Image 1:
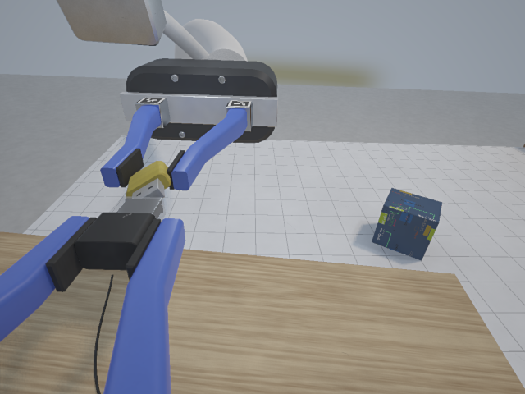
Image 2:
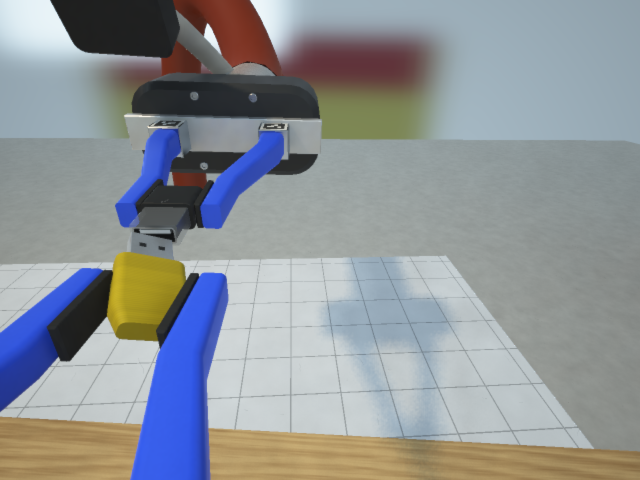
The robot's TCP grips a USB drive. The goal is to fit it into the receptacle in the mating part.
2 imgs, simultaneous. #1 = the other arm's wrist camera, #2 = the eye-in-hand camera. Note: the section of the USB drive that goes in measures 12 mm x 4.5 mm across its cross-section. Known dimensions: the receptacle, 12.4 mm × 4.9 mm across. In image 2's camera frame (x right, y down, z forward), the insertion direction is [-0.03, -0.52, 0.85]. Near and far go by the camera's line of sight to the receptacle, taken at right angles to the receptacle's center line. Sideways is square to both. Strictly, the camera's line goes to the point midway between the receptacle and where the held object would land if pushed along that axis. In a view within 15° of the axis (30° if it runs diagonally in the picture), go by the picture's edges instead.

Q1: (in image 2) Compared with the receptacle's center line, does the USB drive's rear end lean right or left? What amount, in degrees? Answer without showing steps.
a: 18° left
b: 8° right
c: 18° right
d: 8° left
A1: c
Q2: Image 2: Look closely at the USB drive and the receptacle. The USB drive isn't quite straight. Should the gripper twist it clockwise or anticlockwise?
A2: anticlockwise
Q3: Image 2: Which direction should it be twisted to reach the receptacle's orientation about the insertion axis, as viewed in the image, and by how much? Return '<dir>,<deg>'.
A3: counterclockwise,28
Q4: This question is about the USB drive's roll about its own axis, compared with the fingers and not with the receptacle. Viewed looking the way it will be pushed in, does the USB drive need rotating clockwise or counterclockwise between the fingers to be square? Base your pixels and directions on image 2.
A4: counterclockwise
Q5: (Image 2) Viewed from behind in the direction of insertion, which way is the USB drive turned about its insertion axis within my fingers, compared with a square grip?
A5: Clockwise
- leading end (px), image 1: [148, 200]
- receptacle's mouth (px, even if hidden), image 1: [144, 205]
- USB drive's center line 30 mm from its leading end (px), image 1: [149, 176]
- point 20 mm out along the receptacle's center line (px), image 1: [161, 182]
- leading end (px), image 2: [150, 241]
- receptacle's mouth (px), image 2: [154, 235]
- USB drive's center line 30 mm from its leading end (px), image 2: [150, 310]
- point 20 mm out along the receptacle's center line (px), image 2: [128, 272]
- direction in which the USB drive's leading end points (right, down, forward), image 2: [-0.35, -0.58, 0.74]
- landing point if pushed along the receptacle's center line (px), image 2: [154, 235]
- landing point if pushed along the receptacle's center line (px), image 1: [144, 205]
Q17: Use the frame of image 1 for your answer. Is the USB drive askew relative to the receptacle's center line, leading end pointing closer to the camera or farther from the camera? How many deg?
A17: closer, 16°
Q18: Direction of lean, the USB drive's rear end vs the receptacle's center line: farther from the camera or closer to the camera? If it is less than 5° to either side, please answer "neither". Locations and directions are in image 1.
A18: farther
